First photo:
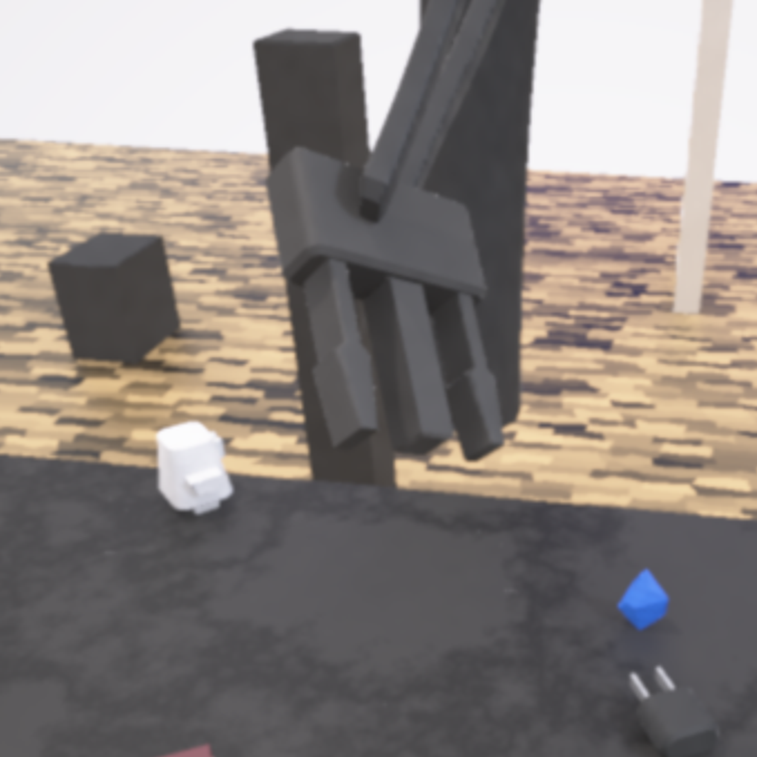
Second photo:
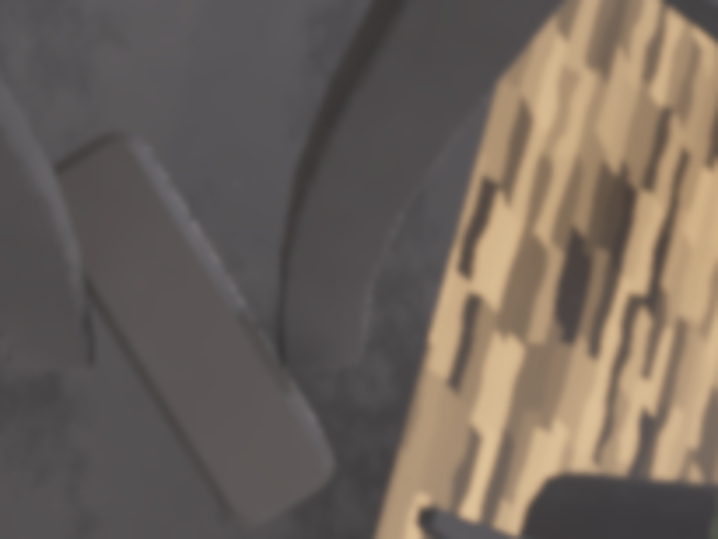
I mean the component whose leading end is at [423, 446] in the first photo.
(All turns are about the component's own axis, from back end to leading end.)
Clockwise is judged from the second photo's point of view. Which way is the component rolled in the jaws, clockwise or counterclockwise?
Counterclockwise
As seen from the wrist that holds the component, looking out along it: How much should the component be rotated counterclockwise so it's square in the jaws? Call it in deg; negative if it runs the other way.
-31.6
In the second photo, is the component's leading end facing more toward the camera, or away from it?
Away
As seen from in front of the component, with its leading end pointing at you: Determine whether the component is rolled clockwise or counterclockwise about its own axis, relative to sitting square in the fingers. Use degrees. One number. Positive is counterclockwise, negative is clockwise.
-31.6
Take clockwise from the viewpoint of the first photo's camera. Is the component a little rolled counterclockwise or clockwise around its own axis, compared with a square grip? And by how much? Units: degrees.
Clockwise, 31.6°
